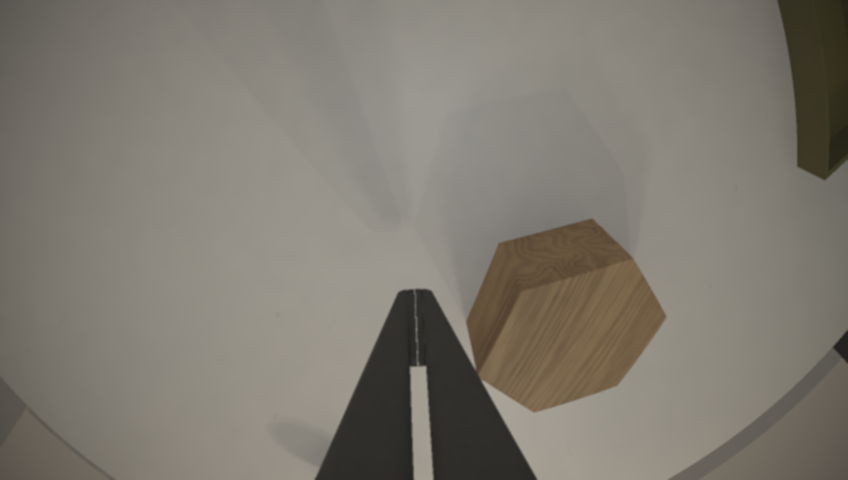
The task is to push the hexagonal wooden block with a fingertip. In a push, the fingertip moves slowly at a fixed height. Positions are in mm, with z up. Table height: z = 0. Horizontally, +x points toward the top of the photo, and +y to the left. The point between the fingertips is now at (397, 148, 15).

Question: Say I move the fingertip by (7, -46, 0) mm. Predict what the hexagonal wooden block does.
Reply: It slides, and turns clockwise by about 20° (seen from above).

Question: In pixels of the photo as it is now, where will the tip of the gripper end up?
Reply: (535, 273)

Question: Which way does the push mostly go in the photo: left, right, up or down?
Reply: right

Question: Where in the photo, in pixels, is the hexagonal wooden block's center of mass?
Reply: (565, 321)
